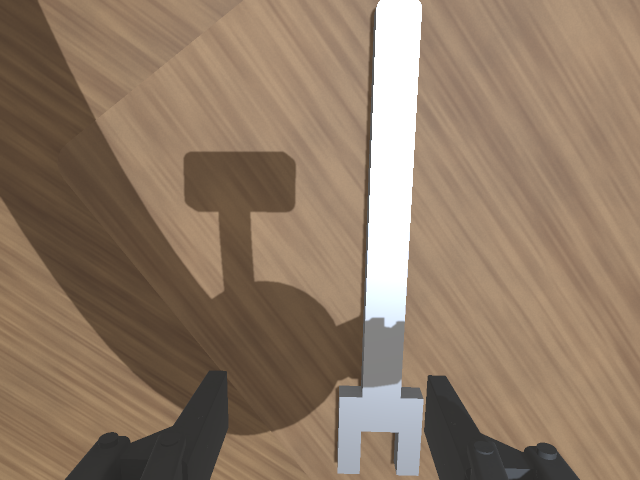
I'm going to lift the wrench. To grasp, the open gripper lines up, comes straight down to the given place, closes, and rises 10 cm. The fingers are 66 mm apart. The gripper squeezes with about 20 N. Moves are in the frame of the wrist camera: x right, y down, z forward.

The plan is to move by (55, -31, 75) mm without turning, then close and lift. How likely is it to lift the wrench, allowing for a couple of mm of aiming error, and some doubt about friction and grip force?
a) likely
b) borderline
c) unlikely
b

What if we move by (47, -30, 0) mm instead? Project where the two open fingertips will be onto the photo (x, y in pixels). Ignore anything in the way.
(367, 308) and (566, 312)

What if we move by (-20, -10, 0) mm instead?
(169, 370) and (366, 374)

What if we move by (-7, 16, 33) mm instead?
(225, 413) and (390, 416)
